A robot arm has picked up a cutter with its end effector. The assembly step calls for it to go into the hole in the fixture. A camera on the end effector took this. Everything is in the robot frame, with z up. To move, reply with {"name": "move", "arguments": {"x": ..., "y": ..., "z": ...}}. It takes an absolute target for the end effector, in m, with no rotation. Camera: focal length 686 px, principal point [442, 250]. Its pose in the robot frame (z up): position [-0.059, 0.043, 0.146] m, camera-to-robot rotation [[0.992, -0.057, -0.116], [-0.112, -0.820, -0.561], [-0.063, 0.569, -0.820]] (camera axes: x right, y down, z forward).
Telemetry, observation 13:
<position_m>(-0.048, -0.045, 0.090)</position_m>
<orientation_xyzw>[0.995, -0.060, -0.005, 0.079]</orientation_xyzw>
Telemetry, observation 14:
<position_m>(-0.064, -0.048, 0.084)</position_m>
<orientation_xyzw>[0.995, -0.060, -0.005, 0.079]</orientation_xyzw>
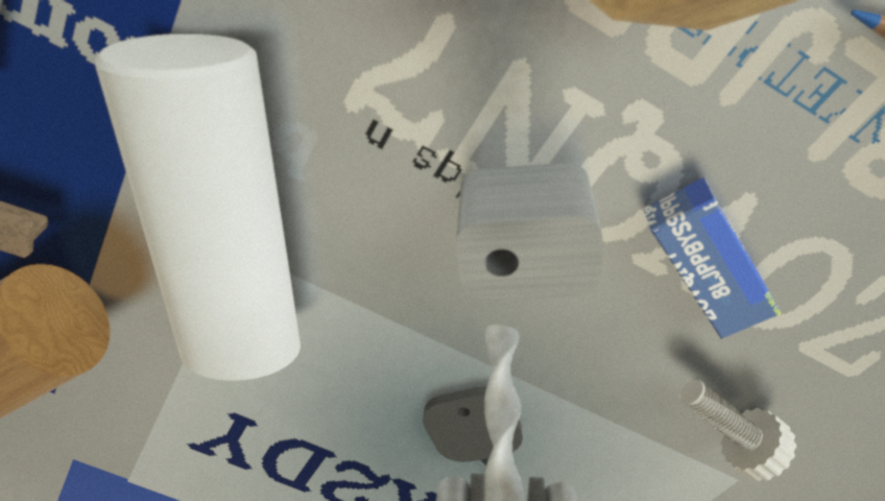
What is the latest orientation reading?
[0.995, -0.060, -0.005, 0.079]
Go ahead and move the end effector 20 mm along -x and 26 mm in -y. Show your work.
Now at (-0.064, -0.048, 0.084)
Move by (-0.020, -0.026, 0.000)
x: -0.064 - 0.020 = -0.084
y: -0.048 - 0.026 = -0.074
z: 0.084 + 0.000 = 0.084
So: {"name": "move", "arguments": {"x": -0.084, "y": -0.074, "z": 0.084}}
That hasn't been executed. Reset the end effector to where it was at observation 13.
{"name": "move", "arguments": {"x": -0.048, "y": -0.045, "z": 0.090}}
